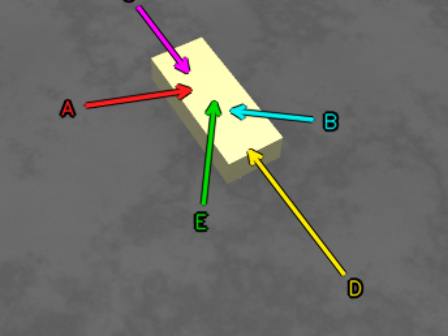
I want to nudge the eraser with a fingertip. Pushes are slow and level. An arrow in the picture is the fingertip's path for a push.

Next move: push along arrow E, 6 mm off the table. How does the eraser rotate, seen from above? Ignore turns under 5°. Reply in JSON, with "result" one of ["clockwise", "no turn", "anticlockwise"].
{"result": "anticlockwise"}
